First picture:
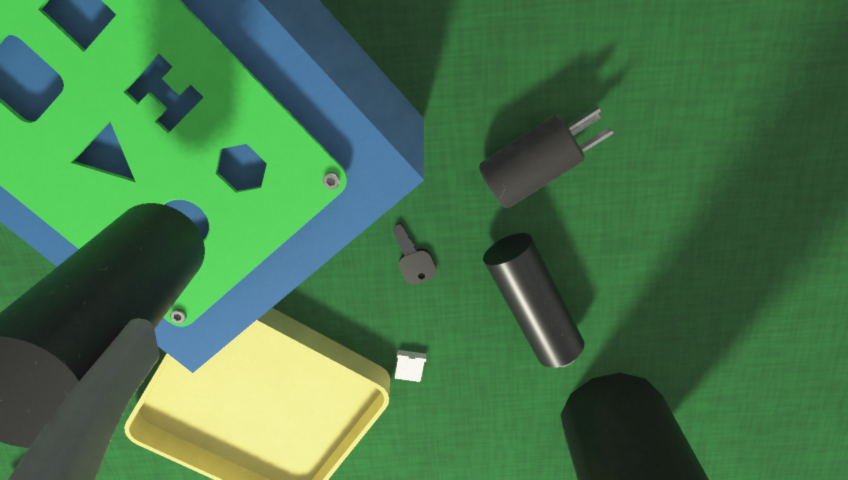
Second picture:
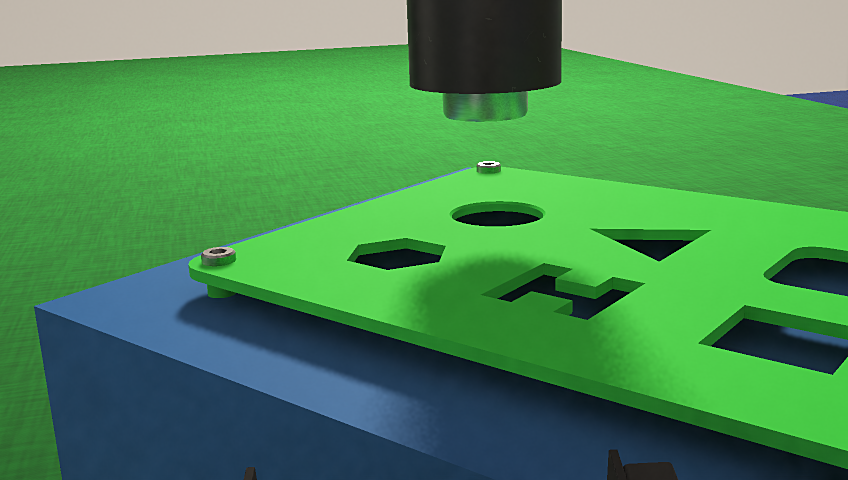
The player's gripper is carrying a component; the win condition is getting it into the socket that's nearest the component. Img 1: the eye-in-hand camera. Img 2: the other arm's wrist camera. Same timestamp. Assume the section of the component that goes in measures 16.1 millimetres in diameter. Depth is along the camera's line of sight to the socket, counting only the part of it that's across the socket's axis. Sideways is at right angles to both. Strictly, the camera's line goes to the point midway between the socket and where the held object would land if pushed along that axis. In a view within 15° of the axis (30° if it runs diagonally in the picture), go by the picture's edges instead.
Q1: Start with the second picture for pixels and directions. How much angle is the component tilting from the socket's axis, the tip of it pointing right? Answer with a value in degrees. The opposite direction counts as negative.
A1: 0
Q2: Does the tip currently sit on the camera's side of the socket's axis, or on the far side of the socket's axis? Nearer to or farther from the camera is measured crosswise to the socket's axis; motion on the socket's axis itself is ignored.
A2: camera's side
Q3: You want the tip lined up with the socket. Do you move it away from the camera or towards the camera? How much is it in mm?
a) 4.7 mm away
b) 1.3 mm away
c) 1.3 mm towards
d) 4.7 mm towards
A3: a
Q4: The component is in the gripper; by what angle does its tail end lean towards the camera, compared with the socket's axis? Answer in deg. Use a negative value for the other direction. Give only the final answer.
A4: 0
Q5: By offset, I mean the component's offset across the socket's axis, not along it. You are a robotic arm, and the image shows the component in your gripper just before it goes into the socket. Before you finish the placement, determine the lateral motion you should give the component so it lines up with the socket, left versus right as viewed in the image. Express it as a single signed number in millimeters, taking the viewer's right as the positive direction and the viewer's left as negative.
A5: +2.1 mm
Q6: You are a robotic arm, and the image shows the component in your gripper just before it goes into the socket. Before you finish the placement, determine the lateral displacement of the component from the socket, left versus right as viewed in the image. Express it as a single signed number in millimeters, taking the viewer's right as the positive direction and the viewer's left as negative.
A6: -2.1 mm
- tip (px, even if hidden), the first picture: [167, 237]
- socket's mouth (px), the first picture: [182, 223]
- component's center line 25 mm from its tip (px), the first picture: [132, 273]
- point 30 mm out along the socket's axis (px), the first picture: [147, 261]
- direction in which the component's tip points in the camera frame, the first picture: [0.00, -0.41, 0.91]
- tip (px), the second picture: [485, 114]
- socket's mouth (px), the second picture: [497, 213]
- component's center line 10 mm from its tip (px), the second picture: [484, 61]
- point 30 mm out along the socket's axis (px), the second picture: [495, 61]
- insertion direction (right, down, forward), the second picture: [0.03, 0.96, 0.29]
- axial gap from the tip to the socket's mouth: 20.6 mm
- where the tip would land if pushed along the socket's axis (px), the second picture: [486, 219]
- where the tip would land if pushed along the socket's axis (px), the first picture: [189, 213]
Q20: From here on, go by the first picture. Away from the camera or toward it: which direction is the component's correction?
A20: Away from the camera.
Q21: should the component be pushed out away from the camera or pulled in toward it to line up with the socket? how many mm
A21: pushed out away from the camera, 5.1 mm
